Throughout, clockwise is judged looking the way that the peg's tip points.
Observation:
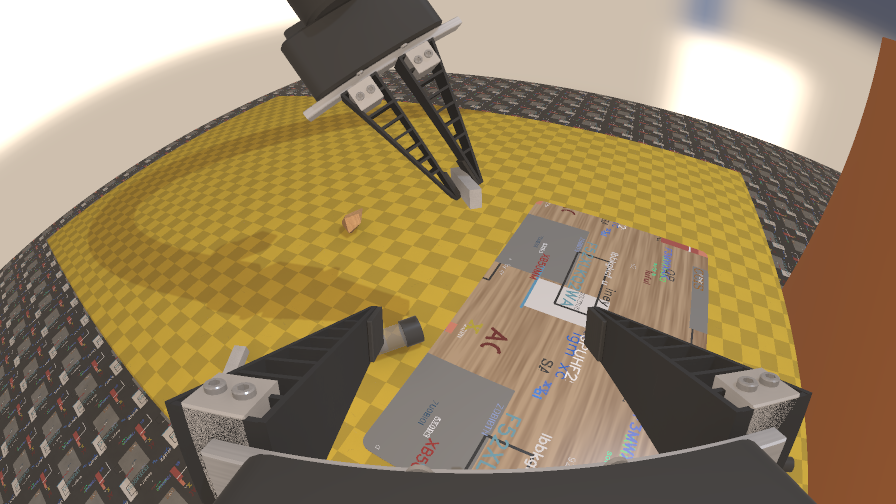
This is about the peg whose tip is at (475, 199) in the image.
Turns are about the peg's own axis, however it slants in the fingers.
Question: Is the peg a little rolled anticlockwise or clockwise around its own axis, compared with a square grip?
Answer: anticlockwise
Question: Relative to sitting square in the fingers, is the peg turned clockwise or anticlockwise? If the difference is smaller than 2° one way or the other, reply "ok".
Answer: anticlockwise
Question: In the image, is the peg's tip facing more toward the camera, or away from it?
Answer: toward
